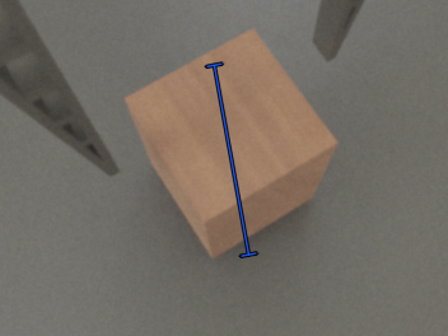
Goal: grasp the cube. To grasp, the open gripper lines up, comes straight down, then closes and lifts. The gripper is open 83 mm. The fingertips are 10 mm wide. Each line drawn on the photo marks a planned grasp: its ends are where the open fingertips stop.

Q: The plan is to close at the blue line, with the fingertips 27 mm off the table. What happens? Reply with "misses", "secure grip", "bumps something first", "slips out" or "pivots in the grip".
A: secure grip
